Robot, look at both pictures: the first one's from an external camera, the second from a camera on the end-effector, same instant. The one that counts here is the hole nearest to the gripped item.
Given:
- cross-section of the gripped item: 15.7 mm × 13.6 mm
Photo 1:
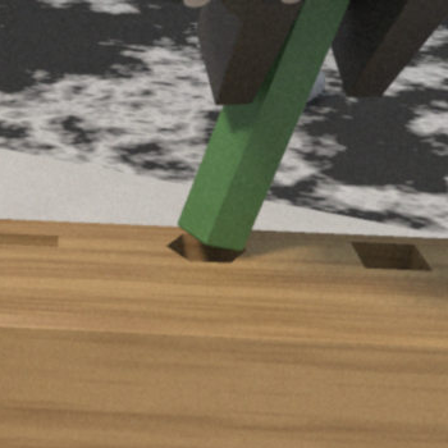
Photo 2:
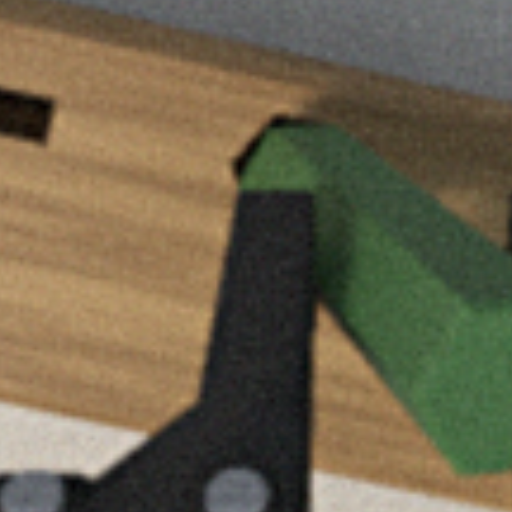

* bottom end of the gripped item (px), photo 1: [212, 233]
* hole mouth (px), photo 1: [206, 247]
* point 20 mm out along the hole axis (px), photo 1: [217, 151]
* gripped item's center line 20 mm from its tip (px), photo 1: [249, 141]
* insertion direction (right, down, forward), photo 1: [-0.03, 0.89, 0.45]
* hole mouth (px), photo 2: [296, 177]
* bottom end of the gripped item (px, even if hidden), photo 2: [302, 182]
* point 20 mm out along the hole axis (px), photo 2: [295, 203]
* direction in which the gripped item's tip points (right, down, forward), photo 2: [-0.25, -0.13, 0.96]
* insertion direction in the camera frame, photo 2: [-0.02, -0.04, 1.00]
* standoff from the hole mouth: 3.2 mm
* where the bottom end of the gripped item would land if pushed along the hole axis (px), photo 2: [302, 178]
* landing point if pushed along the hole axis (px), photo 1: [210, 248]
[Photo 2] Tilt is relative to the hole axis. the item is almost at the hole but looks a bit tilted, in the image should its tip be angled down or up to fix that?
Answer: its tip should be angled down.
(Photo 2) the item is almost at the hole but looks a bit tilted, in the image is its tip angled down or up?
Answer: its tip is angled up.
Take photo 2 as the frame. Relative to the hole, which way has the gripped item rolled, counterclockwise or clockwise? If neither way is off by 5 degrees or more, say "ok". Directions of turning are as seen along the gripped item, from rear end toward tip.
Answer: counterclockwise
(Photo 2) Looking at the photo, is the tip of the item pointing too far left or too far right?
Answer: It's pointing too far left.
